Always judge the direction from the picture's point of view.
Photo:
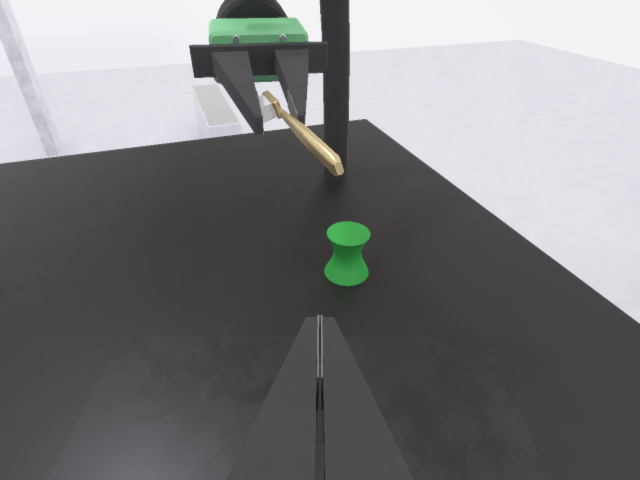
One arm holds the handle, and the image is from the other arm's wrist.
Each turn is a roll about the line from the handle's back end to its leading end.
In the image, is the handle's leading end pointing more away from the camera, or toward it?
toward

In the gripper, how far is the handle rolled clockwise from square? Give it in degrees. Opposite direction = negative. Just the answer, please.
-20
